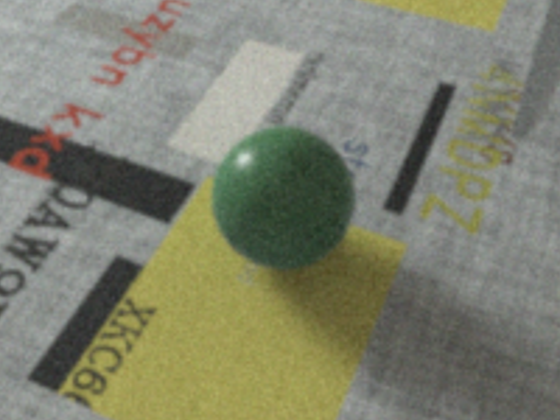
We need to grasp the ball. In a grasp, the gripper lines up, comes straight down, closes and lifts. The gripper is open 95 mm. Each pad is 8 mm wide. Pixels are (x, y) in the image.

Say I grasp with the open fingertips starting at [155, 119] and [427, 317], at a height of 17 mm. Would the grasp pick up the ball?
Yes
